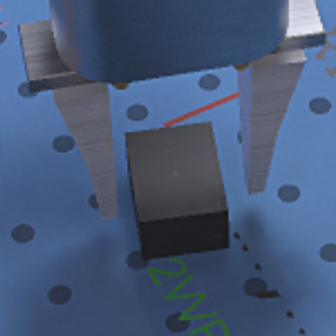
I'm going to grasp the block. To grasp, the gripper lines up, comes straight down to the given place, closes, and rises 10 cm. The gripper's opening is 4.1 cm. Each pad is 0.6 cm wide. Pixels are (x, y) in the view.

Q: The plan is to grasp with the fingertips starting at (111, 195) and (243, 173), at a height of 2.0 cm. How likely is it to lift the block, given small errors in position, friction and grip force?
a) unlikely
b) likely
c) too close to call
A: c
